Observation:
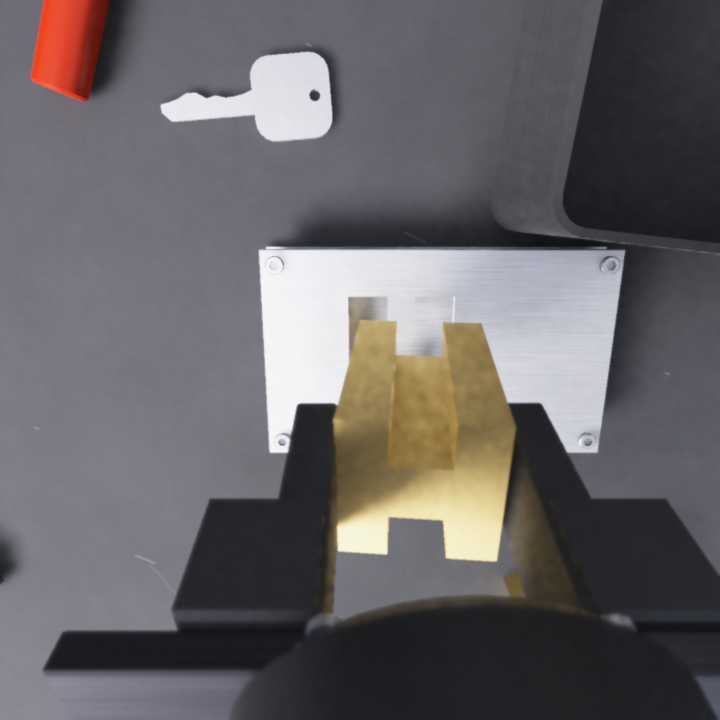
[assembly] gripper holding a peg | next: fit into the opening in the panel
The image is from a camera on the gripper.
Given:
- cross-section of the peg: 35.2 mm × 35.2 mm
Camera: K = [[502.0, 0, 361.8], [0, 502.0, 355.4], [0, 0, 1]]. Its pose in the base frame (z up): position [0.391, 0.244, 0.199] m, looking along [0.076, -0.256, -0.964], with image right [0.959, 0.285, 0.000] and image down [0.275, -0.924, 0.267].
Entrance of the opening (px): [400, 348]
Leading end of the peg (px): [417, 375]
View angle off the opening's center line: 15°
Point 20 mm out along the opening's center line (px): [404, 363]
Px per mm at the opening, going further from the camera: 2.6
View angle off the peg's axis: 27°
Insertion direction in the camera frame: [0.00, -0.27, 0.96]
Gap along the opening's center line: 34.5 mm
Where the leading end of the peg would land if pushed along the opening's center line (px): [407, 347]

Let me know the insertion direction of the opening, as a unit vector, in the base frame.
[0.00, 0.00, -1.00]

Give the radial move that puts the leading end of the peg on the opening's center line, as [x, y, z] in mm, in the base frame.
[-2.5, -1.3, 0.0]

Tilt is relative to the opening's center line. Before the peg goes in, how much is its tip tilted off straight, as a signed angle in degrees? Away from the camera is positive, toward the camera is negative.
-8°

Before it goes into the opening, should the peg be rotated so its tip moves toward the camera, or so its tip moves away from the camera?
It should be rotated so its tip moves away from the camera.

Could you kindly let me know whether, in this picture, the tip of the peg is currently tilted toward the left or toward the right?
The tip is tilted toward the right.

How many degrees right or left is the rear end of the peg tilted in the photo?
8° left.

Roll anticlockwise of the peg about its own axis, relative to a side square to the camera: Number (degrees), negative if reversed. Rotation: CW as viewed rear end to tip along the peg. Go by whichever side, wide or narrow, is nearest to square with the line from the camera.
-3

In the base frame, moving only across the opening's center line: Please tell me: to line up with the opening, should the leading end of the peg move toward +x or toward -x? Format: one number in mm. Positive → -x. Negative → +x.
2.5

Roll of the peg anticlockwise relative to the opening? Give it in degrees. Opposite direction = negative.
0
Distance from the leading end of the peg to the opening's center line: 2.8 mm
